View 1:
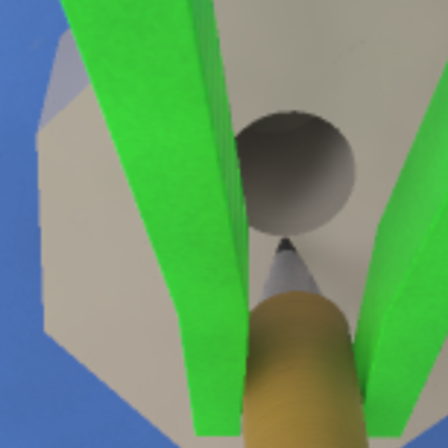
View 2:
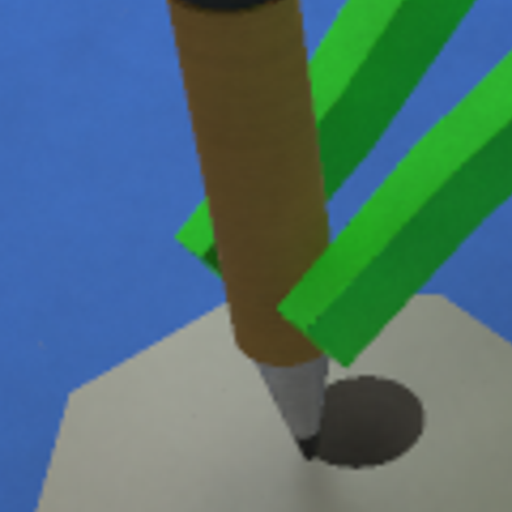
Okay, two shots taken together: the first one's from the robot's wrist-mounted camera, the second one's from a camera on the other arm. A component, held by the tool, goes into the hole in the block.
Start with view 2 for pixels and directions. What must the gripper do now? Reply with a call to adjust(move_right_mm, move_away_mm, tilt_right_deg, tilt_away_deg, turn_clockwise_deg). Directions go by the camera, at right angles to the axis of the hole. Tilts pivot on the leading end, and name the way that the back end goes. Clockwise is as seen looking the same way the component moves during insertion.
adjust(8.4, 6.4, 1, 0, 0)

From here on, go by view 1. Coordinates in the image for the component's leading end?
[284, 241]

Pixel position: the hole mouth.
[287, 175]

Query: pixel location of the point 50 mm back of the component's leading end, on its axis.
[304, 436]

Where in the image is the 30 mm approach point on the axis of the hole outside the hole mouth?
[301, 273]

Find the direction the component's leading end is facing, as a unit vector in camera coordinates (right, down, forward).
[0.02, -0.60, 0.80]

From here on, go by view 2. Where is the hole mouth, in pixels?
[361, 420]

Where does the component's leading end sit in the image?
[309, 457]

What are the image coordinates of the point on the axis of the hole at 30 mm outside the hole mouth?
[347, 279]

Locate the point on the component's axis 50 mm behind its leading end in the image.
[268, 206]

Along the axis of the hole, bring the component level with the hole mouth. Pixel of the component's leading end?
[309, 458]

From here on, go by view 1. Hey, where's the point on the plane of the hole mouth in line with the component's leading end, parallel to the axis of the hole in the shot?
[284, 240]

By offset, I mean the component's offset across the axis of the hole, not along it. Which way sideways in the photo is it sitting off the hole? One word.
left
